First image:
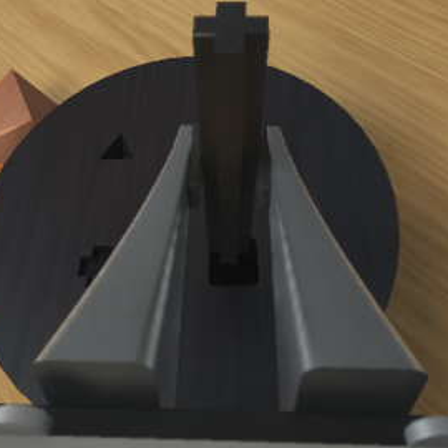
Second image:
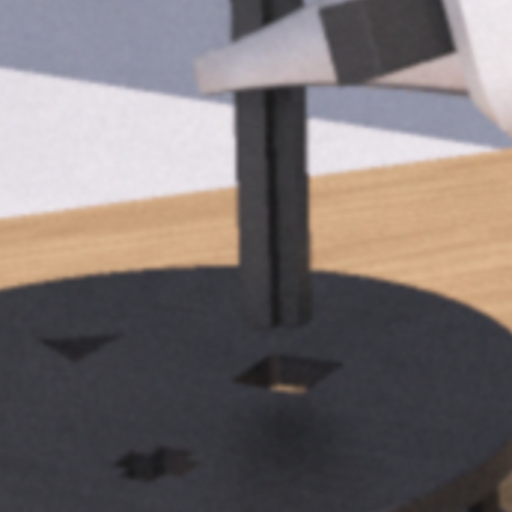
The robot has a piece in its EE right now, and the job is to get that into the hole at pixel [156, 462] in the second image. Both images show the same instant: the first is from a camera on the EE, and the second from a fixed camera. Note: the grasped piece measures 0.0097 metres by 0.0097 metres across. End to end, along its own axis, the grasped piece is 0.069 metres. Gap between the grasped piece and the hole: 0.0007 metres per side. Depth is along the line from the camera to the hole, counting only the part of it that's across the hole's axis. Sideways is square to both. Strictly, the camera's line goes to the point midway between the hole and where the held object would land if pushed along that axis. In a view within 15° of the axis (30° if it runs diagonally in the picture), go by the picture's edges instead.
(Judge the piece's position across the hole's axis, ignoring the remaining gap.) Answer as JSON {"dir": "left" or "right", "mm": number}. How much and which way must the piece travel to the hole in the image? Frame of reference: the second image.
{"dir": "left", "mm": 17.9}
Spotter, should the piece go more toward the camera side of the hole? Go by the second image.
Yes
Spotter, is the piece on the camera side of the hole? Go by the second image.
No
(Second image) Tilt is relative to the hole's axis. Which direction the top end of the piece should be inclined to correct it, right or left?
It should be inclined to the left.
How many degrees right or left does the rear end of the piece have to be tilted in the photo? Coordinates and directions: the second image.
3° left.
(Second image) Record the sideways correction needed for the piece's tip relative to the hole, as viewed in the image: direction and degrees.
Right, 3°
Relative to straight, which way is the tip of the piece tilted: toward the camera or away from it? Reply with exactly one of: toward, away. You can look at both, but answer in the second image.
toward
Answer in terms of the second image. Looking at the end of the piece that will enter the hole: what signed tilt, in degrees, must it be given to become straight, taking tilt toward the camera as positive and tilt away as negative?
-3°
